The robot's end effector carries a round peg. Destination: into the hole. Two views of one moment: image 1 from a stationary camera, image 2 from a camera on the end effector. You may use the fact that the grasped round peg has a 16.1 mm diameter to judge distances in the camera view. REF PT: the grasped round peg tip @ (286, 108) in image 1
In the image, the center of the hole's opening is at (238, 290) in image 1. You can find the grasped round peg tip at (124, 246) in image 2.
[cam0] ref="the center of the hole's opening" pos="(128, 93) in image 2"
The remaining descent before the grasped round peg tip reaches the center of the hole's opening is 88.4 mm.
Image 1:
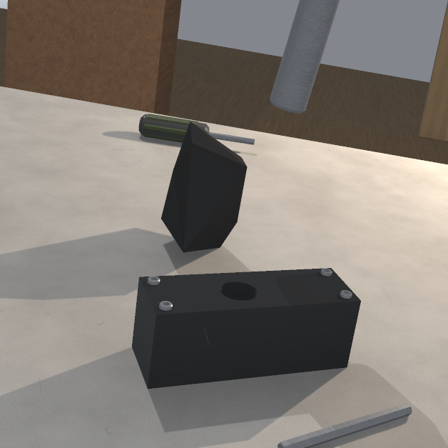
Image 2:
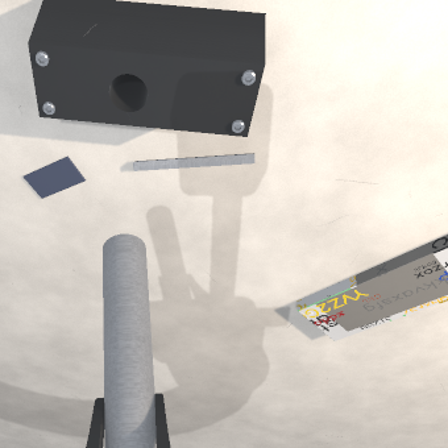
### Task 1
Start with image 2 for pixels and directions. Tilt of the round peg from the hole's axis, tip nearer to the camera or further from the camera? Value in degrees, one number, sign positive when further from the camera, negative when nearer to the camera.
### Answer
2

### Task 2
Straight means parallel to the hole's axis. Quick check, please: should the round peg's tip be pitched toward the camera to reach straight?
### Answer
Yes

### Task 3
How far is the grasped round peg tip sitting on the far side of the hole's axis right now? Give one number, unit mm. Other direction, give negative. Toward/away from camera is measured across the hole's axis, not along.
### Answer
-1.7

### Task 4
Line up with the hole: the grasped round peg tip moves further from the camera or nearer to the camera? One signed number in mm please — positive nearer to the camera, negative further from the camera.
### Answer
-1.7

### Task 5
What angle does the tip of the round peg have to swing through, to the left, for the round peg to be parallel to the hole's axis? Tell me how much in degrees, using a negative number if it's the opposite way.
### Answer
-9

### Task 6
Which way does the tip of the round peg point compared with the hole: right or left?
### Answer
Left
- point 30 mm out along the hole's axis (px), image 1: (247, 232)
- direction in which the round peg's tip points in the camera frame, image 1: [-0.29, 0.92, 0.25]
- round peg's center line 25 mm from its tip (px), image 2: (126, 301)
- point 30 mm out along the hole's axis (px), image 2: (119, 139)
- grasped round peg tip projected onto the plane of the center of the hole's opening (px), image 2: (149, 94)
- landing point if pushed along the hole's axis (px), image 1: (257, 289)
